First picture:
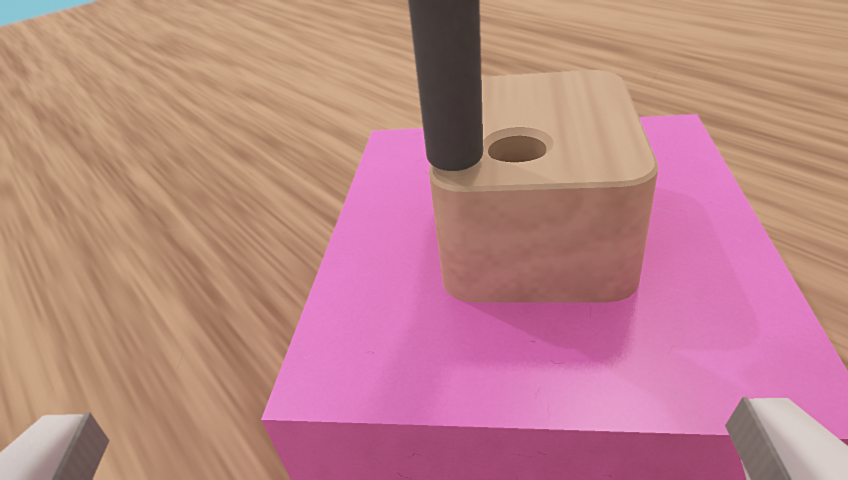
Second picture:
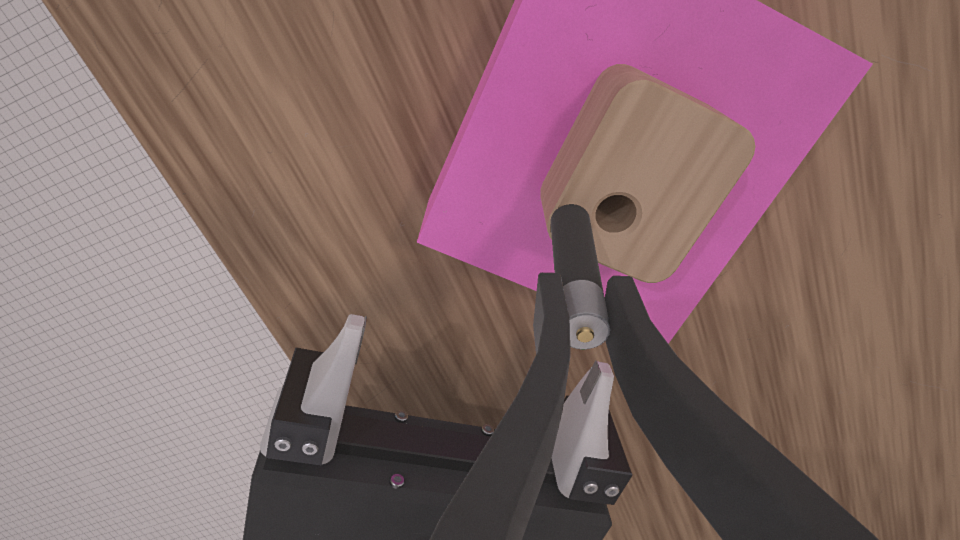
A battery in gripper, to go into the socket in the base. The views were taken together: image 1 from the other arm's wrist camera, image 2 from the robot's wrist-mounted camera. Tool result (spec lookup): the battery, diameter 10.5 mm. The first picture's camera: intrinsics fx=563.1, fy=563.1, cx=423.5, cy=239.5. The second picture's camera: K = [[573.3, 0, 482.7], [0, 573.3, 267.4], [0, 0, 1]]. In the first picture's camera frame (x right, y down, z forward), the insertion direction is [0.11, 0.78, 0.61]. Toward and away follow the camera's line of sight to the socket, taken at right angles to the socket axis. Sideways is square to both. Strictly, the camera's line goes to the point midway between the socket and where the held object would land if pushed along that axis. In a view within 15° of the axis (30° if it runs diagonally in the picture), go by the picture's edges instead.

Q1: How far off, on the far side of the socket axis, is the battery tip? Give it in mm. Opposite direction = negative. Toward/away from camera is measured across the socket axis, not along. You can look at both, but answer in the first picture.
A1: -5
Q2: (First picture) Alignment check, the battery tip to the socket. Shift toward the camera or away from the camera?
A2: Away
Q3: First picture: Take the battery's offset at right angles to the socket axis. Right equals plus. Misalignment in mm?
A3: -12 mm
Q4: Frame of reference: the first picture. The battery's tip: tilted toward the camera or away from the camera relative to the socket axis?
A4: Away
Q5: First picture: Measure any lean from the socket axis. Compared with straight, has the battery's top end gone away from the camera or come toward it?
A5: Toward
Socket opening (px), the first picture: (517, 143)
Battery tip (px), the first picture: (454, 154)
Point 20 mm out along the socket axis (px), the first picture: (515, 38)
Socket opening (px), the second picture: (616, 215)
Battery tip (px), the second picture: (570, 220)
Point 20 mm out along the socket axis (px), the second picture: (632, 247)
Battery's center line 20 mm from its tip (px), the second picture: (575, 264)
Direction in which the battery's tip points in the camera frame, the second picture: [0.05, -0.60, 0.80]
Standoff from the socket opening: 2 mm
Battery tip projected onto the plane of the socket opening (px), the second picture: (569, 217)
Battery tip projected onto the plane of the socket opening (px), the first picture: (455, 162)
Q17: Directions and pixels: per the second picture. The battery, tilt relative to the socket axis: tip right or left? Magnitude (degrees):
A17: Right, 5.6°
